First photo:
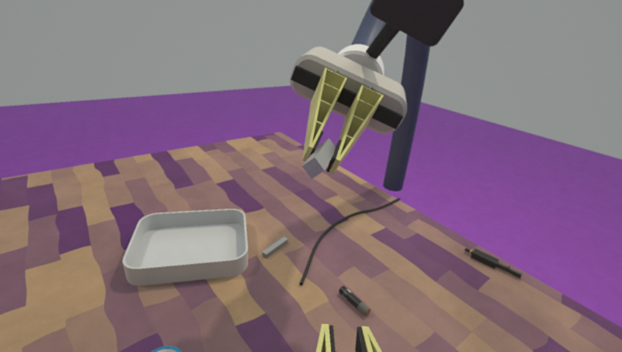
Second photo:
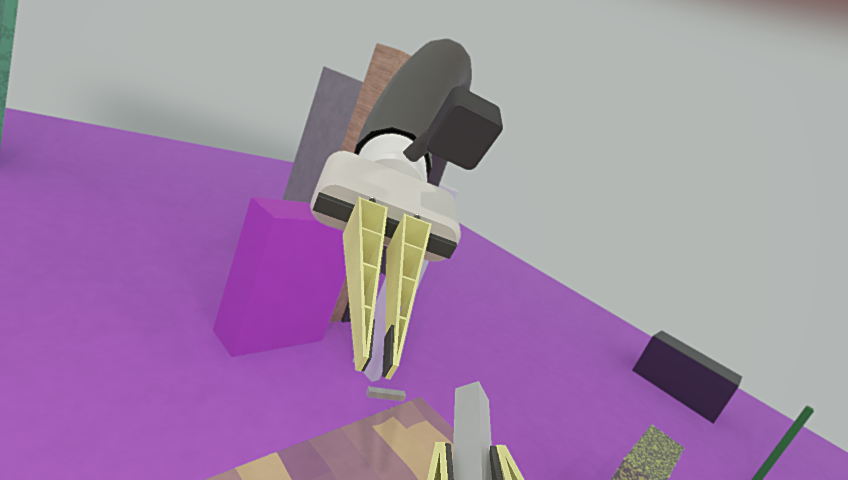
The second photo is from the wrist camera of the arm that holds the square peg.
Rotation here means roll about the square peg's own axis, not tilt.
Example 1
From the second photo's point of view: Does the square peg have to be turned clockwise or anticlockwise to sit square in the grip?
Clockwise
